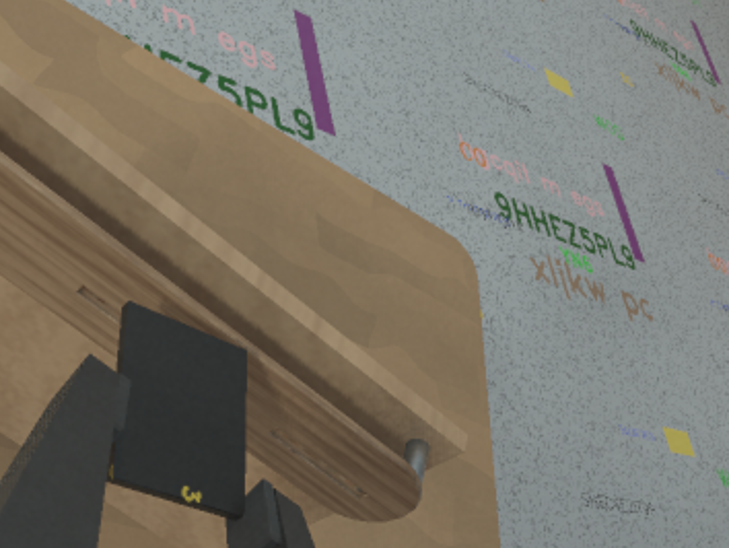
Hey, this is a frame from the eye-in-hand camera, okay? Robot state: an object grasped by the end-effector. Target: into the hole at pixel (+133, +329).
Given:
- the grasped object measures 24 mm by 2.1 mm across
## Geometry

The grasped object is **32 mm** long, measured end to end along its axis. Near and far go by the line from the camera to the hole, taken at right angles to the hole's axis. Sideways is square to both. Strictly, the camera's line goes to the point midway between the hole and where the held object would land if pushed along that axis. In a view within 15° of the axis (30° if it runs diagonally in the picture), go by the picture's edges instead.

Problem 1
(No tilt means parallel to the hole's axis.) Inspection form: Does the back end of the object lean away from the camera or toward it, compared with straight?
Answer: The back end leans 4° away from the camera.

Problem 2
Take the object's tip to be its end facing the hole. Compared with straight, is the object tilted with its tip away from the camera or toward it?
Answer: It's tilted with its tip toward the camera.

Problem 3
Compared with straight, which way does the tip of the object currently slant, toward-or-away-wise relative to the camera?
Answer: Toward the camera

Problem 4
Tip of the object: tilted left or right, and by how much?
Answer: Left by 19°

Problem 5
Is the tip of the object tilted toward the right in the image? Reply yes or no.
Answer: no

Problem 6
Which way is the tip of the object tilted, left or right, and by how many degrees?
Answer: Left, 19 degrees

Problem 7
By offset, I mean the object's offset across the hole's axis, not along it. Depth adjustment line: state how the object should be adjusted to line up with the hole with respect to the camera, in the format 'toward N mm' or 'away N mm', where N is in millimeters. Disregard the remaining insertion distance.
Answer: away 15.2 mm

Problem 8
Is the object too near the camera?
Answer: Yes

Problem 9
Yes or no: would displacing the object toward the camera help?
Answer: No

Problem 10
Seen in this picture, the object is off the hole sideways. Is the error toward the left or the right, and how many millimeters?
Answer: Toward the right, 8.3 mm

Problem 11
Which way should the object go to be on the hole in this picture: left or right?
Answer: left
